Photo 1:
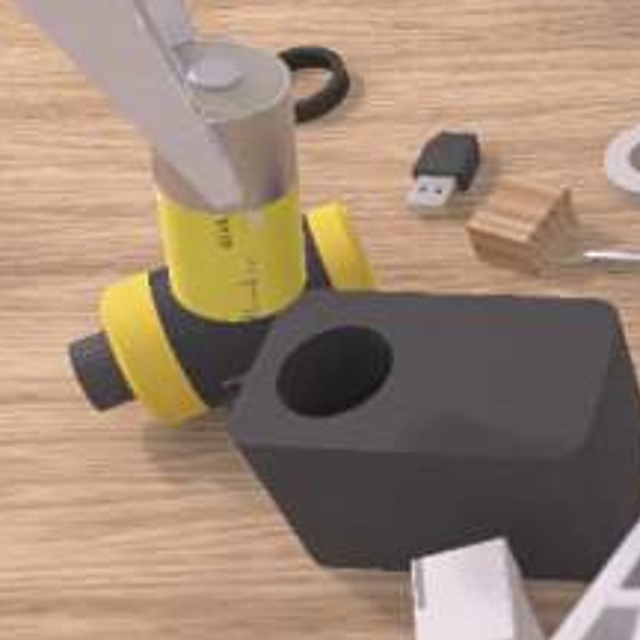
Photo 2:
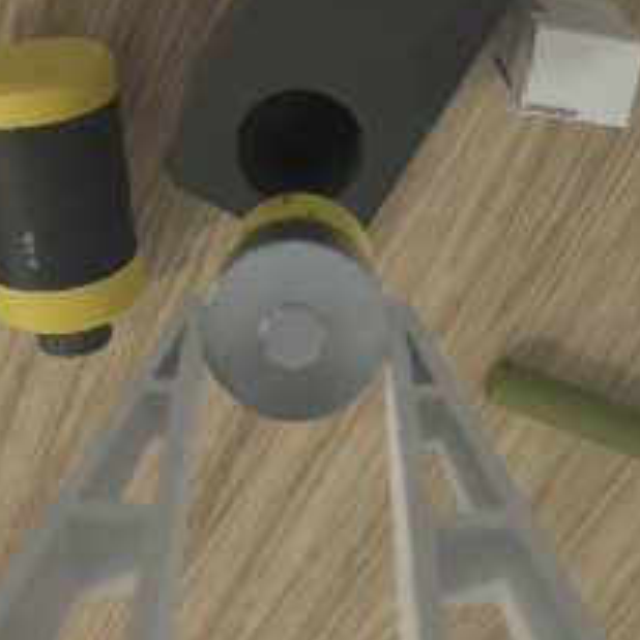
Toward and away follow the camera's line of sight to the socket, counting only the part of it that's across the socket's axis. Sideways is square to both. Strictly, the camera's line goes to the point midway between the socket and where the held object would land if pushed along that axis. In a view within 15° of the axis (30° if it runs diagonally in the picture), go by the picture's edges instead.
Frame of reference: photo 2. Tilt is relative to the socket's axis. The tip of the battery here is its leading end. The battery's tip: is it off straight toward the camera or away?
Away, by 17°.

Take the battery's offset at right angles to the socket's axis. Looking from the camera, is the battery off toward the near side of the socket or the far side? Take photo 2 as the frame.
Far side

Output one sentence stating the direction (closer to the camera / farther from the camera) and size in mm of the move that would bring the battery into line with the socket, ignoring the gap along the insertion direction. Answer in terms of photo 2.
Move it 8.0 mm closer to the camera.
